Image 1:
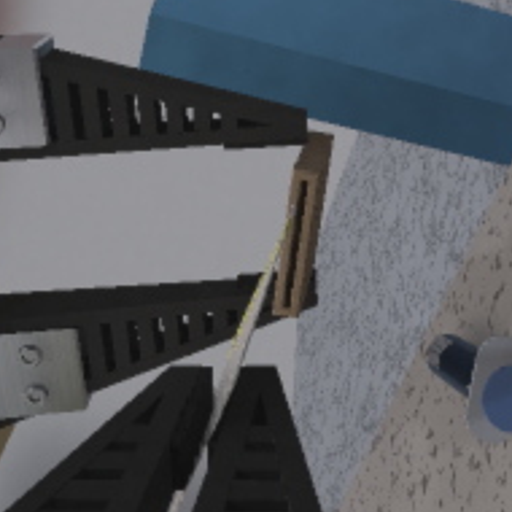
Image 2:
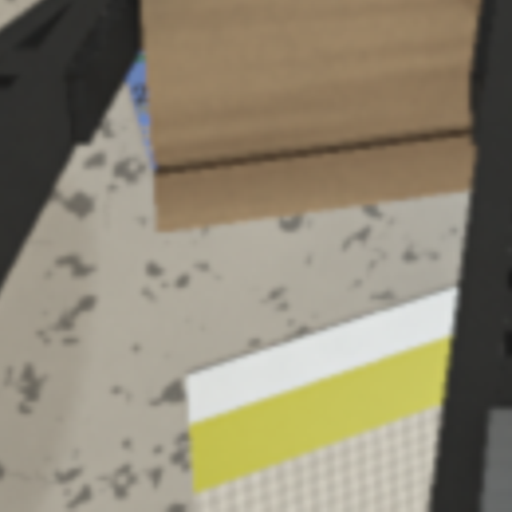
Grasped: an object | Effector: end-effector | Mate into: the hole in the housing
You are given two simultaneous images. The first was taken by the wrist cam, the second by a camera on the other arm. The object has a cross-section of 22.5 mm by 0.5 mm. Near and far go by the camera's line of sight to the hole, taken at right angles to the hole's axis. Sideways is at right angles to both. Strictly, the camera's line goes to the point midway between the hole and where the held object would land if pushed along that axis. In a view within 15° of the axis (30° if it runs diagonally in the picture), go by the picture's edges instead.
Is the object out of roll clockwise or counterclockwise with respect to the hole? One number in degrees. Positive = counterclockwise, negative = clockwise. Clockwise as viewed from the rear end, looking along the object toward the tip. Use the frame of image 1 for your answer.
-14.9
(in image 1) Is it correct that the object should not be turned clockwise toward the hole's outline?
Yes
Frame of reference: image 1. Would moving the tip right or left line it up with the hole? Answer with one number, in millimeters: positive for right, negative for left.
3.0
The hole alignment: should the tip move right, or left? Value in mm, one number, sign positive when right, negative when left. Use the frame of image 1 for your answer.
3.0
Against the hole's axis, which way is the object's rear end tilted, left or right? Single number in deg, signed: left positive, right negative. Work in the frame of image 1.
-1.0
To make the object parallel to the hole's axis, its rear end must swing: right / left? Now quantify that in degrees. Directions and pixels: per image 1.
1.0° left
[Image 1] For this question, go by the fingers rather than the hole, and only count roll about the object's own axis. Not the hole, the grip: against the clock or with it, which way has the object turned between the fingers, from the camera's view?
with
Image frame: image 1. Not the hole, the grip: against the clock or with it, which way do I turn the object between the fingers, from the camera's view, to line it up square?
against
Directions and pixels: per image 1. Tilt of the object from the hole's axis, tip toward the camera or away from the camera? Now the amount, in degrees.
0.0°
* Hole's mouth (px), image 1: (295, 246)
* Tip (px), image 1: (267, 268)
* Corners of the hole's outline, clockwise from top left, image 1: (301, 180), (308, 181), (289, 309), (282, 308)
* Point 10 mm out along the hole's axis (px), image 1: (286, 272)
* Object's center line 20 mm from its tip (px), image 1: (243, 332)
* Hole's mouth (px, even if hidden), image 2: (329, 197)
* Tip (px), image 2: (331, 326)
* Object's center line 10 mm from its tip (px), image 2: (336, 440)
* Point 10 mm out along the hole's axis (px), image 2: (335, 311)
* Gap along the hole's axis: 9.1 mm
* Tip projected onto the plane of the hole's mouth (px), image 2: (325, 219)
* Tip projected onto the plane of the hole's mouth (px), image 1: (276, 244)
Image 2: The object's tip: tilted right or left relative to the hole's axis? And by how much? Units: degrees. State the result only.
0.2° right
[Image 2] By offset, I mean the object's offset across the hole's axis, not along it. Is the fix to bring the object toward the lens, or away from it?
Away from the lens, 3.1 mm.
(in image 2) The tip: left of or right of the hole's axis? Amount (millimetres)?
0.4 mm left
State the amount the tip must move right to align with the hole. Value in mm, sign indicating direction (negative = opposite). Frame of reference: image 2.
0.4
